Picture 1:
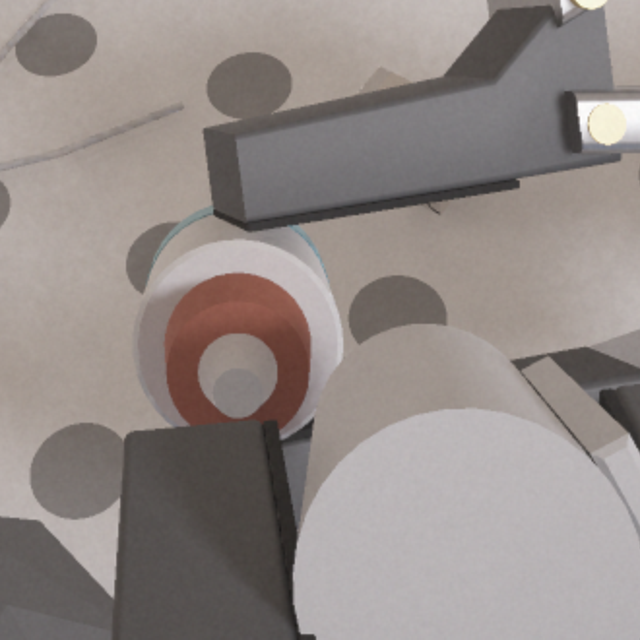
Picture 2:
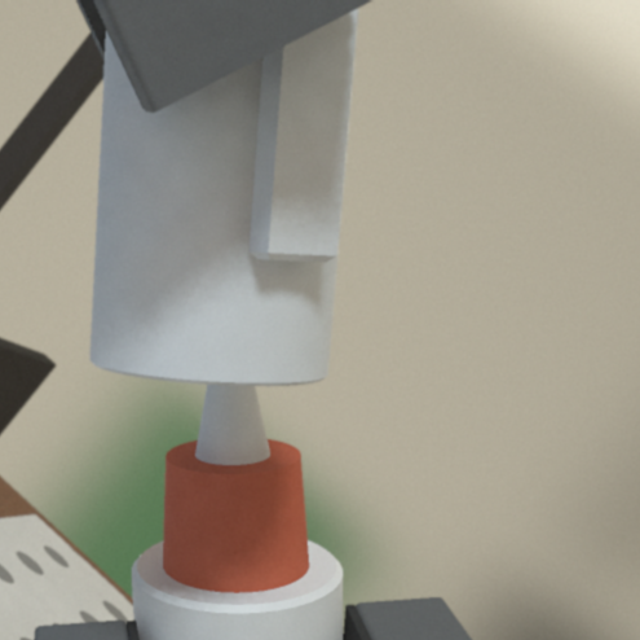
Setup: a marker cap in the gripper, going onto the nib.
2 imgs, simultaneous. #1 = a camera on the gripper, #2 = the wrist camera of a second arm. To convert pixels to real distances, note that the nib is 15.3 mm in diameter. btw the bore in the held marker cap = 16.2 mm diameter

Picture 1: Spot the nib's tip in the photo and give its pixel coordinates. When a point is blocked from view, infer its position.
(238,393)
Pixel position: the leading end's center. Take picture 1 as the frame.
(426,438)
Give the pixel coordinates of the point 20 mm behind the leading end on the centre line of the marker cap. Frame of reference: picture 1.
(440,485)
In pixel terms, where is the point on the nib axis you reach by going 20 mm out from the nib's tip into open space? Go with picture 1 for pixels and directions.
(238,456)
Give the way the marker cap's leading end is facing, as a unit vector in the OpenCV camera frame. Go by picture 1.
[0.08, 0.07, 0.99]
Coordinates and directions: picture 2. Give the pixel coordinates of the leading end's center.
(207,368)
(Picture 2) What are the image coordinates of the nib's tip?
(230,378)
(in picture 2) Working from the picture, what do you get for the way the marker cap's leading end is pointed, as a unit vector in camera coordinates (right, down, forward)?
[-0.05, 0.99, 0.15]
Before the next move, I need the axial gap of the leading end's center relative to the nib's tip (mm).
4.5
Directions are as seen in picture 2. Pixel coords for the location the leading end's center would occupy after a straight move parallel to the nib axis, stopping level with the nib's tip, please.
(208,419)
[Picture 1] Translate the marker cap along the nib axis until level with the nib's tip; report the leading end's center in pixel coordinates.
(420,424)
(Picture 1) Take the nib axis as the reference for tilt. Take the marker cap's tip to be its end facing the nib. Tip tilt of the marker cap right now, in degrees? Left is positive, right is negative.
-4°
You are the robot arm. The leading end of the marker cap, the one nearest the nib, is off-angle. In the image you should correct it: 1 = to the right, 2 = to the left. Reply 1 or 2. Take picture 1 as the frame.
2
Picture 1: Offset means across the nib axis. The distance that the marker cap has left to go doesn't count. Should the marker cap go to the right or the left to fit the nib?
It should go to the left.
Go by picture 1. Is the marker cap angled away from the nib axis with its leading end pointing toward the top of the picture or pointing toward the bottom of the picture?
down
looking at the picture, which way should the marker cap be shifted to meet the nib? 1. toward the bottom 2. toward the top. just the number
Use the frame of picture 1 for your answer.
2
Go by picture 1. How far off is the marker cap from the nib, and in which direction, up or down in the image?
2.9 mm down
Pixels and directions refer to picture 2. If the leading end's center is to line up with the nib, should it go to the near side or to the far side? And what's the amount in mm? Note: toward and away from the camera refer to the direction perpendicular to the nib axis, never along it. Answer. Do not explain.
16.6 mm to the far side
